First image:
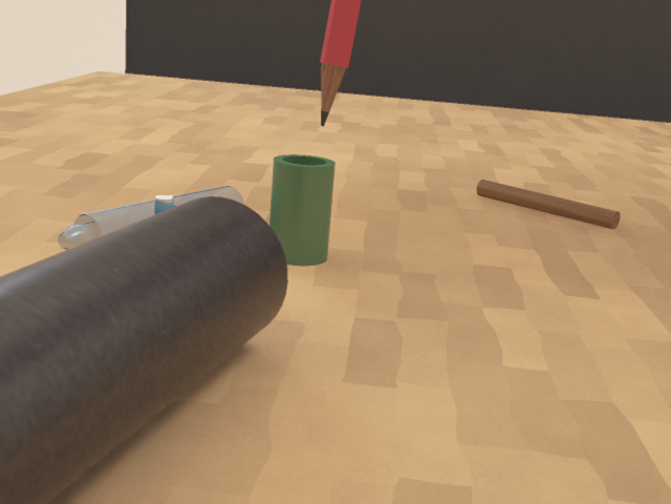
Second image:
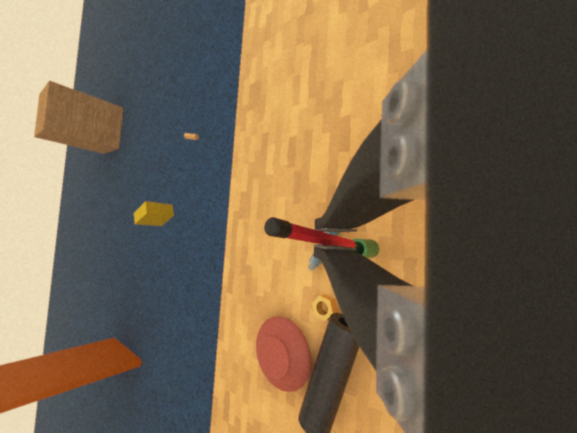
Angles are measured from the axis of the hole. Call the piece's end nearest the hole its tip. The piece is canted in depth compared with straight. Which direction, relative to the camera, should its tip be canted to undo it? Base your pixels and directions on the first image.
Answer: Away from the camera
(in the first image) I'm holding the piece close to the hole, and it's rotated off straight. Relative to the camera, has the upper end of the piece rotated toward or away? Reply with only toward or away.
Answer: away
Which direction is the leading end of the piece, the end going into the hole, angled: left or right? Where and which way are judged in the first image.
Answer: left
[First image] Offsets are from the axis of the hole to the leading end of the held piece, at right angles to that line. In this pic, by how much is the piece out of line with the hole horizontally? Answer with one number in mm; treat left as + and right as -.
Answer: -4.0 mm
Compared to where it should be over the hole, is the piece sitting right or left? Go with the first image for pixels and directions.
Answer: right
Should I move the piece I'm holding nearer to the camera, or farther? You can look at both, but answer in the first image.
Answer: I should move it nearer.
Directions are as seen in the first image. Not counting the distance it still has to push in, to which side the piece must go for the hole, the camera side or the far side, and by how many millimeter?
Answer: To the camera side, 2.3 mm.
